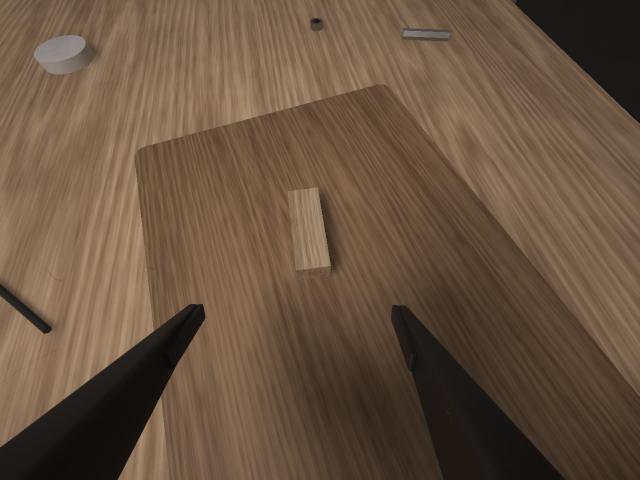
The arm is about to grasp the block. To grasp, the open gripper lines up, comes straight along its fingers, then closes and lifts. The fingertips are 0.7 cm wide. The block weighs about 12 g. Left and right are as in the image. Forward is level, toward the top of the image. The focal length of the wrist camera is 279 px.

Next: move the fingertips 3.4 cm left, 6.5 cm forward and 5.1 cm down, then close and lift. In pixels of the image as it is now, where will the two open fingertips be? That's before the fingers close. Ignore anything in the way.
[202, 230] and [311, 230]

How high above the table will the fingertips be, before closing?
0.9 cm

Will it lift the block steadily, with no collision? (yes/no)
no
